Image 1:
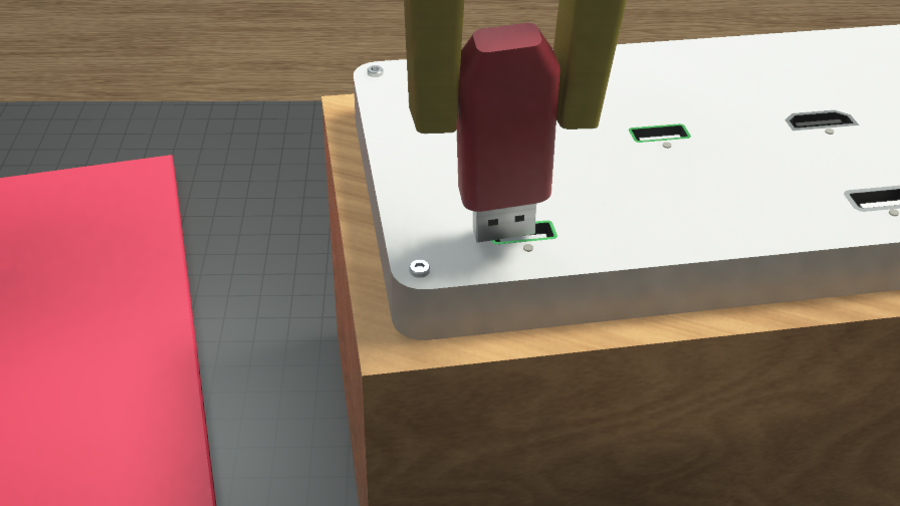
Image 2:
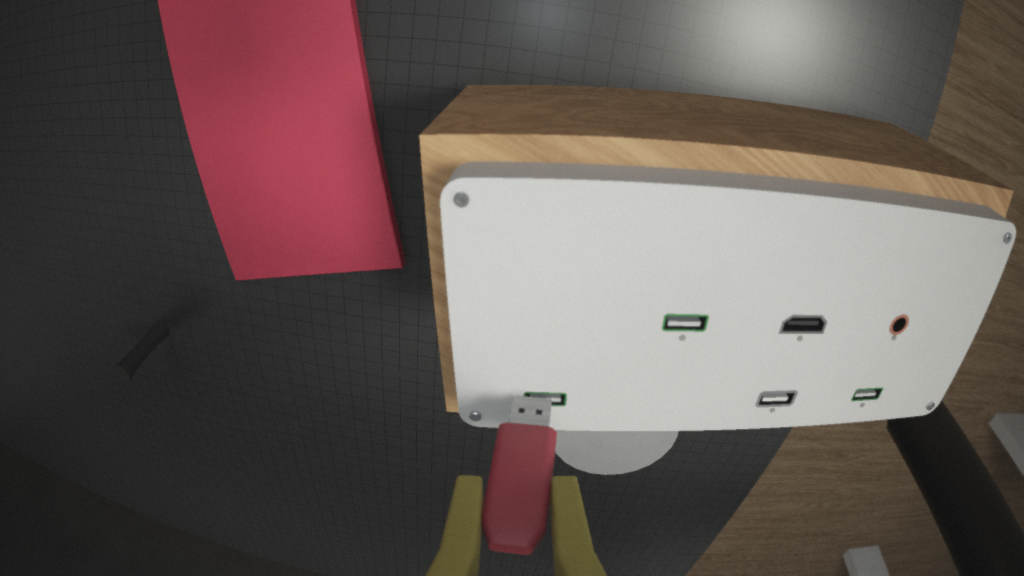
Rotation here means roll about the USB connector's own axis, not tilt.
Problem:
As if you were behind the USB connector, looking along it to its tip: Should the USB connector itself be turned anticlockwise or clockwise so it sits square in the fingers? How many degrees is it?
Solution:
1° clockwise
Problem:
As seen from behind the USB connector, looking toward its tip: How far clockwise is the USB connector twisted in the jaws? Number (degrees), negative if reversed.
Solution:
-1
